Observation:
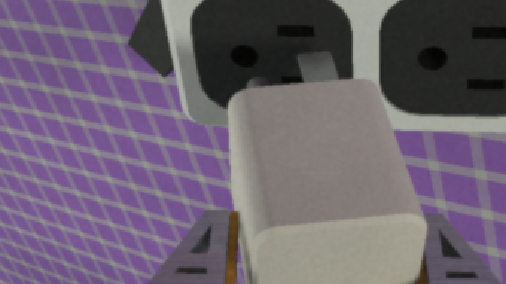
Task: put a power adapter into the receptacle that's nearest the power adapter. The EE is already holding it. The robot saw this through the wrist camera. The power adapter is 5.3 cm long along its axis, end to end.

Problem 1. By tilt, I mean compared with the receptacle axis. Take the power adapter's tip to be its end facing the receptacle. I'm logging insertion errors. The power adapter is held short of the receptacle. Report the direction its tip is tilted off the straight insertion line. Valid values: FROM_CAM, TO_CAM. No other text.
FROM_CAM
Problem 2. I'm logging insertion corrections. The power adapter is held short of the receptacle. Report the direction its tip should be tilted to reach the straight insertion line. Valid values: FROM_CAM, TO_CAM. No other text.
TO_CAM
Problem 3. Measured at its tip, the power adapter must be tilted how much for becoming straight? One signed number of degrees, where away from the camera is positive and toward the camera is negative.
-3°
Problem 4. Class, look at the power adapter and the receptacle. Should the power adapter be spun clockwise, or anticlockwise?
anticlockwise
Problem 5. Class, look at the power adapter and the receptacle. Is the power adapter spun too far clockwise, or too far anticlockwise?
clockwise
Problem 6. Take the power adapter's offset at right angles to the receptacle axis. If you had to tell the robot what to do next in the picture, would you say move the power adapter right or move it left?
I'd say move it left.
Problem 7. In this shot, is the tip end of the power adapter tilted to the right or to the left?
It's tilted to the left.
